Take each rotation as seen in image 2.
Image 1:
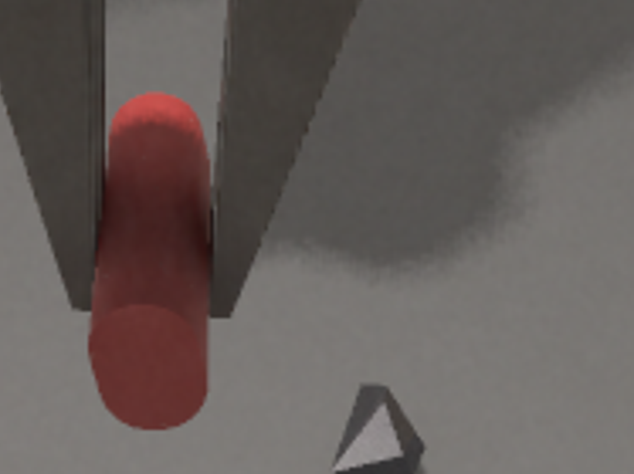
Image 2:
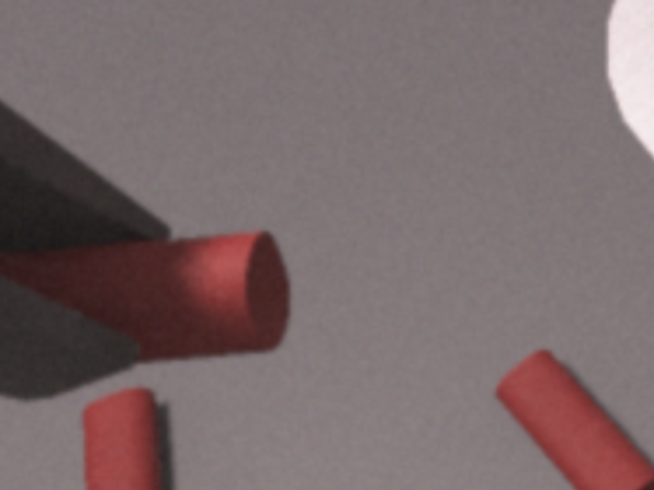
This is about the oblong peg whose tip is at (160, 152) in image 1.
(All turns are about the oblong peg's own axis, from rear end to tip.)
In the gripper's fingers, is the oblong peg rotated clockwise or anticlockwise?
clockwise
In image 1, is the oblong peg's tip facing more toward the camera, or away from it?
away
